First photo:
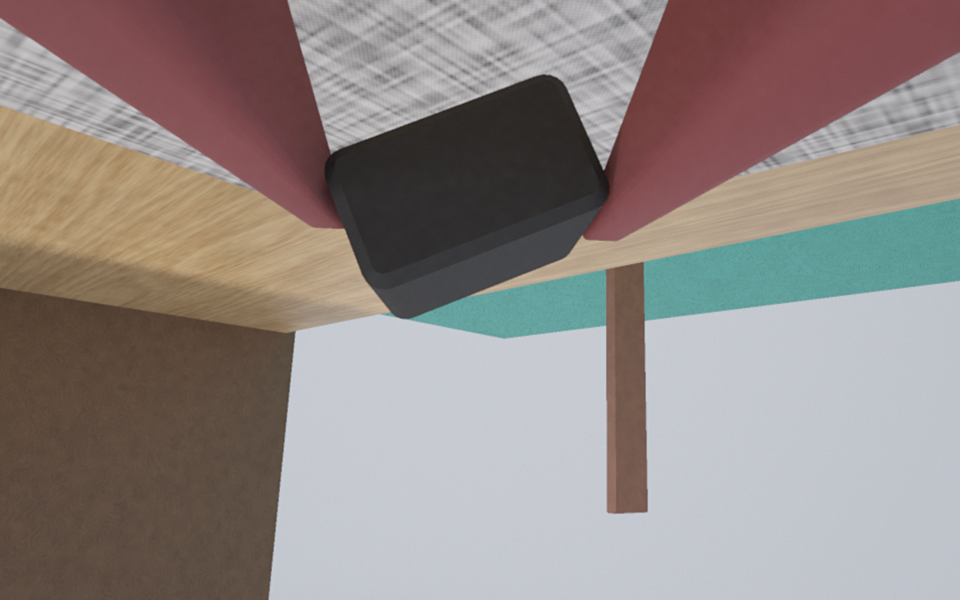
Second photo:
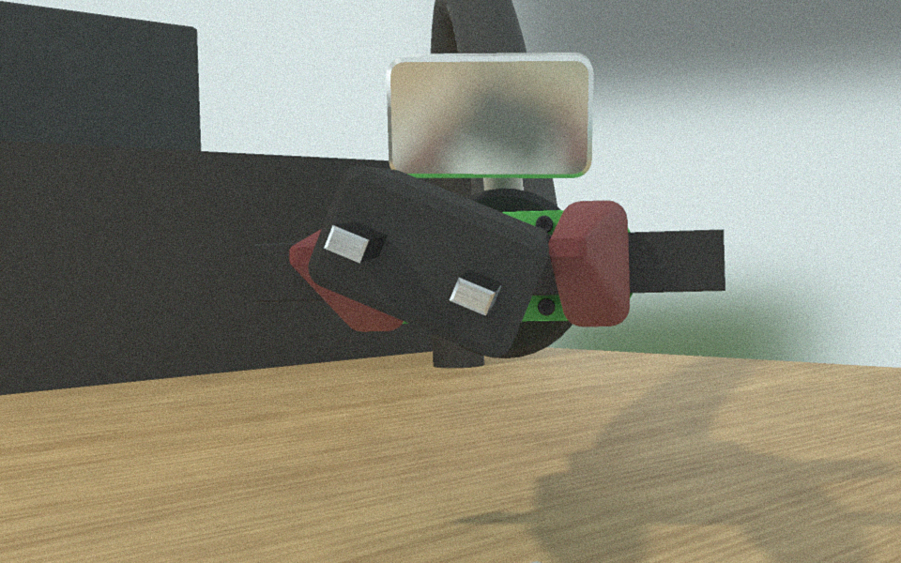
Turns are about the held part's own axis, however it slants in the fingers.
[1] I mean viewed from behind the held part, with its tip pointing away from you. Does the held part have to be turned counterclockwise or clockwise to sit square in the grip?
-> Clockwise
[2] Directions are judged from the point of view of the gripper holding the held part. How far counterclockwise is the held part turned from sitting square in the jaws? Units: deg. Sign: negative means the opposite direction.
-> 24
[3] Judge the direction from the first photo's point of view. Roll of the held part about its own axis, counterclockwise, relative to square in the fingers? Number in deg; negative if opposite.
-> 24
